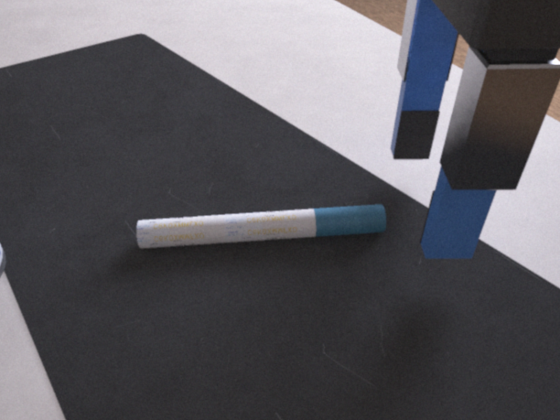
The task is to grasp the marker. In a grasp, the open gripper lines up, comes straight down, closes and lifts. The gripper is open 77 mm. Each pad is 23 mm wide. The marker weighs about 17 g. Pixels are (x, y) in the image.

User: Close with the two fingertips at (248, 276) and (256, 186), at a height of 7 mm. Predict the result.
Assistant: It's held firmly, and lifts cleanly.
